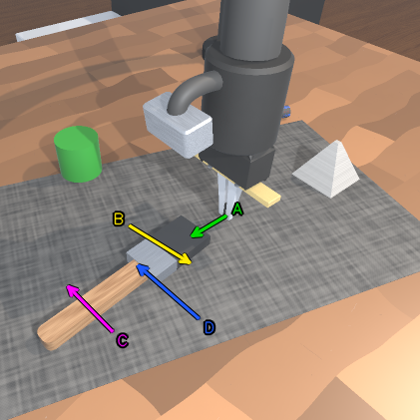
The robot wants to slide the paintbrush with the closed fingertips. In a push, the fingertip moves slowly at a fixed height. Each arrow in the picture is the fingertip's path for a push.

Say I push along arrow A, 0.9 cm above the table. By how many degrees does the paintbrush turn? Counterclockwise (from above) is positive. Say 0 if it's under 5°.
0
